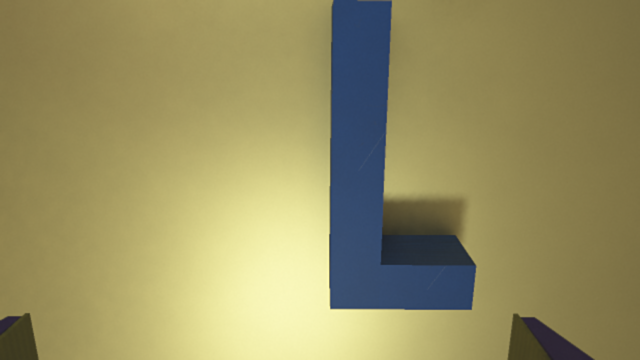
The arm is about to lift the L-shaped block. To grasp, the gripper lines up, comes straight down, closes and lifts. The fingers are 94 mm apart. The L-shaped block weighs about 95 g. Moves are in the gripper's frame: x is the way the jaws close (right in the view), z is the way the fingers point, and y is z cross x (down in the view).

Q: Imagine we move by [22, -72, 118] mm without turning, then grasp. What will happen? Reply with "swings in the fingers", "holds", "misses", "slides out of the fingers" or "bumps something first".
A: holds

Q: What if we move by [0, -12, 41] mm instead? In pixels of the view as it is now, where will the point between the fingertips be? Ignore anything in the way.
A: [285, 221]

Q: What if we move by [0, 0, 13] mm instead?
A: [278, 314]

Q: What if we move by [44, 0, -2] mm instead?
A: [494, 355]

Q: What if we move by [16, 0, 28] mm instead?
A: [344, 281]
